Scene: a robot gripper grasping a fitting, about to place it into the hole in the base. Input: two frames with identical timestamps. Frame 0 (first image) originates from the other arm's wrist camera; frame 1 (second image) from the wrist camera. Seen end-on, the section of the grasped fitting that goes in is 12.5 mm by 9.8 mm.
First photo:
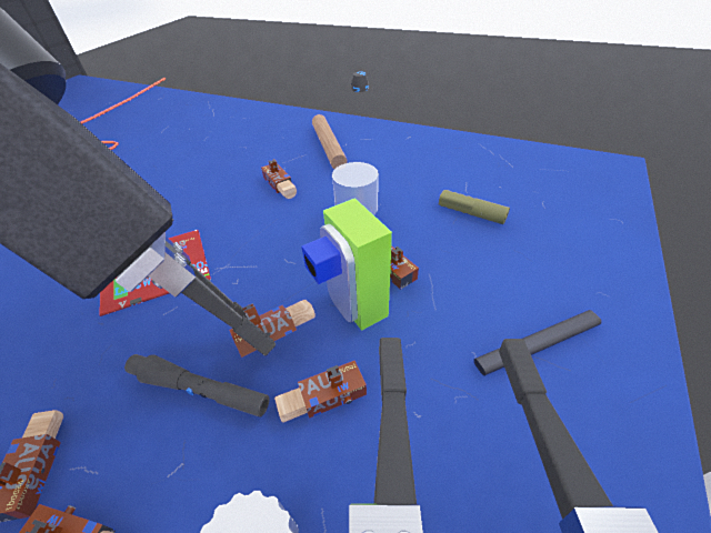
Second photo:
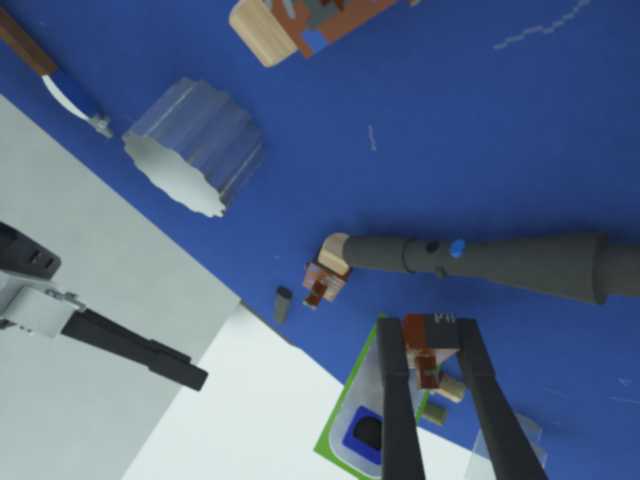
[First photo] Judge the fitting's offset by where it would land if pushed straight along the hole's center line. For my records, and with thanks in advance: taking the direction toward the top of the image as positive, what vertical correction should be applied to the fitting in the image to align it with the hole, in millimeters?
+20 mm
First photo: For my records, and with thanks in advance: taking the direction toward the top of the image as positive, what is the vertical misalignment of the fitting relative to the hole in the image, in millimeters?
-20 mm
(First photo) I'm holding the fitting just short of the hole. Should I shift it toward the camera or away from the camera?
I should shift it toward the camera.
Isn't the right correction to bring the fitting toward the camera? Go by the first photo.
Yes
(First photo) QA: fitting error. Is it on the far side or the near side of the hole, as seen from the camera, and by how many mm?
Far side, 24 mm
